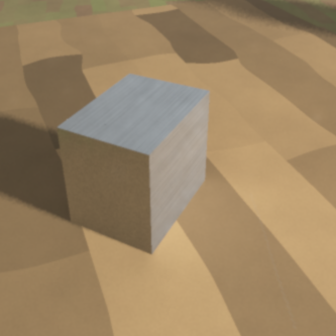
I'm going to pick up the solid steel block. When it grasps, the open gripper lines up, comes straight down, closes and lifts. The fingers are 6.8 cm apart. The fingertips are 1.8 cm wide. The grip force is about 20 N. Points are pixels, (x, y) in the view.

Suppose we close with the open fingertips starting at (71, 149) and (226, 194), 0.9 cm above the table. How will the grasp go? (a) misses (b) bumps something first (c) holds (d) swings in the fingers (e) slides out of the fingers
c
